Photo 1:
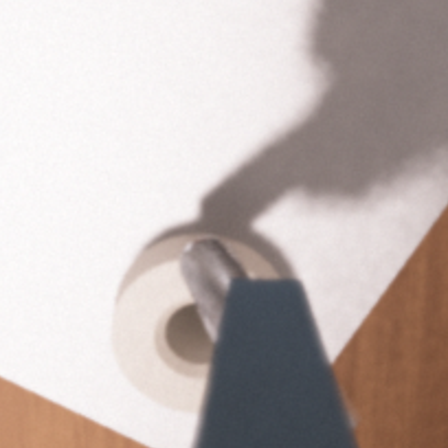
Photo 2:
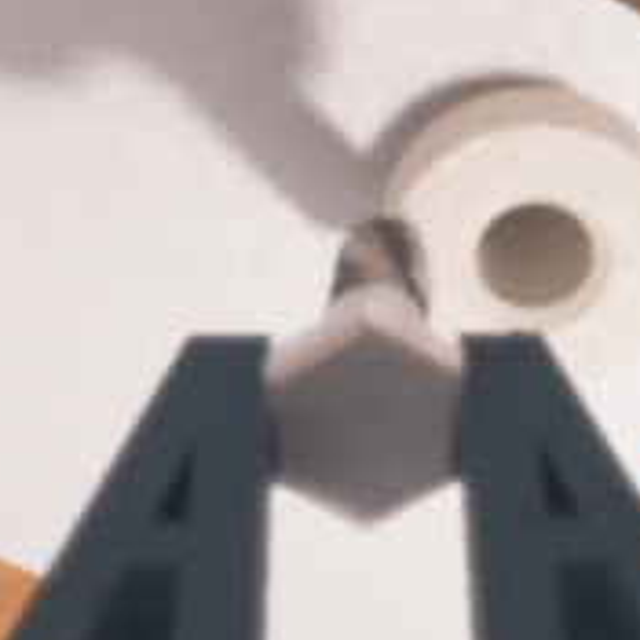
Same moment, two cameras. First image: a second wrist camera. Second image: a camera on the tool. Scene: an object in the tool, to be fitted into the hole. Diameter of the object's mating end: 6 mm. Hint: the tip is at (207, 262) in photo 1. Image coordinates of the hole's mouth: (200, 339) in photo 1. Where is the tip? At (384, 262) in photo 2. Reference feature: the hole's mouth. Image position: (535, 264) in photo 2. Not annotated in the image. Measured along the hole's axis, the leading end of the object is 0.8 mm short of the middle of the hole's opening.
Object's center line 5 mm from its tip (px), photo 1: (219, 284)
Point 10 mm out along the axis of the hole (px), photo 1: (197, 391)
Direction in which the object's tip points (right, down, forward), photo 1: [-0.29, -0.54, 0.79]
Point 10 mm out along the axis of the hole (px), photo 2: (546, 349)
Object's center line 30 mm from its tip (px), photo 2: (365, 413)
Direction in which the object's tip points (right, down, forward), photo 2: [0.00, -0.36, 0.93]
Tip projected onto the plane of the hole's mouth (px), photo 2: (384, 256)
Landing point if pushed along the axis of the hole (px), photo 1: (207, 258)

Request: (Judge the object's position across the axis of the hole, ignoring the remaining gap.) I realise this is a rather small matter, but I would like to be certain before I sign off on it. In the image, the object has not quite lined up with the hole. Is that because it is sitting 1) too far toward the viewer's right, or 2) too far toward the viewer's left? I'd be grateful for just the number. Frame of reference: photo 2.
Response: 2

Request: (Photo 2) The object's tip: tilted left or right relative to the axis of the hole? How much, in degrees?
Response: Right, 1 degree

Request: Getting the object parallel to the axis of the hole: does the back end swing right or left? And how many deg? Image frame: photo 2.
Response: Right, 1 degree

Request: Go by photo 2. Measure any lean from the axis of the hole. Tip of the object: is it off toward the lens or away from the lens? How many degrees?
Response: Away from the lens, 15°

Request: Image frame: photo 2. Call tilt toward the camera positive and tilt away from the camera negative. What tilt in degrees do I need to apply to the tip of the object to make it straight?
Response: +15°

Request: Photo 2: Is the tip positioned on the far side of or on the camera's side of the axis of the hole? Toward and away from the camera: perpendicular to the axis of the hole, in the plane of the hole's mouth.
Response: Camera's side

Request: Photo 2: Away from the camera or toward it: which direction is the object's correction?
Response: Away from the camera.

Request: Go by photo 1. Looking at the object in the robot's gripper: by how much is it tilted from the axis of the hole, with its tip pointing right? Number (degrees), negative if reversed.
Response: -14
